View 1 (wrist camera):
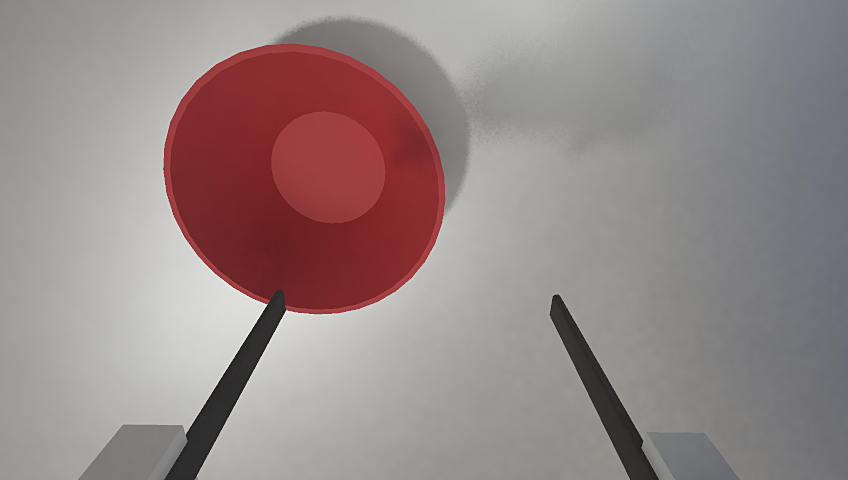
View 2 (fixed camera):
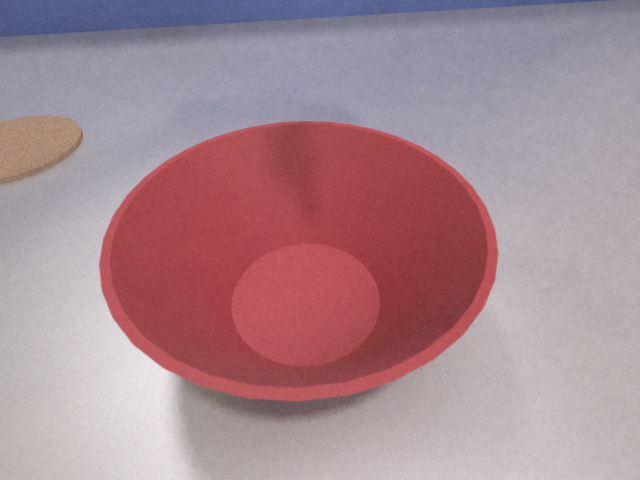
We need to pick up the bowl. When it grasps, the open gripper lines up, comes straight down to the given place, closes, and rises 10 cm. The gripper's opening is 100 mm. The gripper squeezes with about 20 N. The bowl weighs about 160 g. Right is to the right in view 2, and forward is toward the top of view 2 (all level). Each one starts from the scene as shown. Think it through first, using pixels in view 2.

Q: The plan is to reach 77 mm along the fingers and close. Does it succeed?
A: Open fingertips: [343, 192] and [389, 92]
Their height above the table: 66 mm
Way in: clear.
Between the pads: nothing. They close 4 mm short of it.
Answer: No.

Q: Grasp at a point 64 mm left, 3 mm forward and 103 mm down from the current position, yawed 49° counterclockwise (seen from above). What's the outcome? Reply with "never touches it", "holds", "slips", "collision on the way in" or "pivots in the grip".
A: Open fingertips: [218, 135] and [292, 226]
Their height above the table: 40 mm
Way in: clear.
The fingers overlap it by 22 mm from their tips.
Width at the pads: 15 mm
Once gripped, the pads press on it about 15° from head-on.
Weight: about 160 g
Center of mass: [304, 266], 67 mm horizontally from the middle of where it's gripped
That's more twist than the pads can resist.
Answer: pivots in the grip
